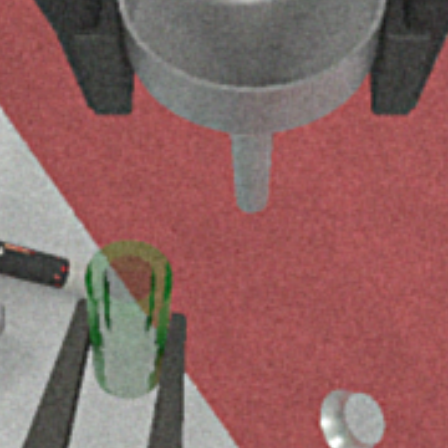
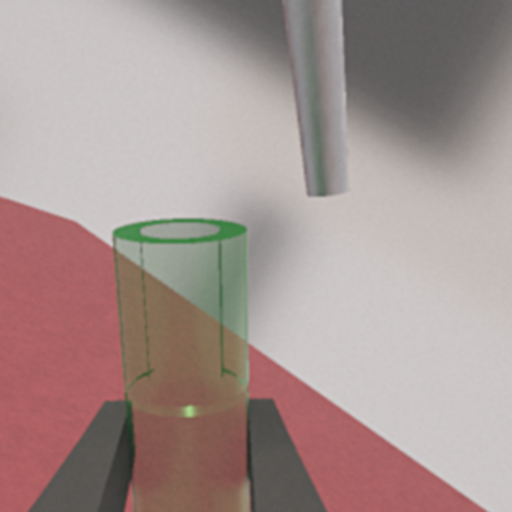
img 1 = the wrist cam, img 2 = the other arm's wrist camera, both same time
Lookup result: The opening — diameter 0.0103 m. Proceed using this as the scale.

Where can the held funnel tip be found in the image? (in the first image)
(251, 199)
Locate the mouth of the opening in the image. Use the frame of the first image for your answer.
(129, 278)
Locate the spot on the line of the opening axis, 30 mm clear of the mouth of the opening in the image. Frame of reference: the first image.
(129, 202)
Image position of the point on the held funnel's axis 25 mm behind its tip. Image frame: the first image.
(251, 129)
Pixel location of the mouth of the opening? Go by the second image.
(180, 230)
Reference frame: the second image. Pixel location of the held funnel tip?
(327, 192)
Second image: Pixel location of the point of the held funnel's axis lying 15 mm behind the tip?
(319, 87)
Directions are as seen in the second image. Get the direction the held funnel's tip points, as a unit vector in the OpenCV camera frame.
[0.13, 0.90, 0.41]
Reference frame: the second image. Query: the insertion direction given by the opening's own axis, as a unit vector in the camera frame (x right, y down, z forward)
[0.01, 0.91, 0.41]
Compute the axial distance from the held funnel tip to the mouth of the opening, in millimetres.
1
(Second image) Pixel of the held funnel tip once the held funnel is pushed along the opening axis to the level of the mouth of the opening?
(327, 200)
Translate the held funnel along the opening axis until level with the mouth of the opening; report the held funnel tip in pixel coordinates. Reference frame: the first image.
(251, 202)
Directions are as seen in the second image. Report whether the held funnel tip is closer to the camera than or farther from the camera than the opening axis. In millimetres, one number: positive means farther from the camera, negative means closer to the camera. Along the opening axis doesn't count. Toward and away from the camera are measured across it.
23
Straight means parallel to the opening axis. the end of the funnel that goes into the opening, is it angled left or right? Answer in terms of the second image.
right
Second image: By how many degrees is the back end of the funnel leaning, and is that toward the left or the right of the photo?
7°, toward the left.
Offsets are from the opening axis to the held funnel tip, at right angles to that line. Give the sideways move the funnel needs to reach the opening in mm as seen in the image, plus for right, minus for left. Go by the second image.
-21 mm
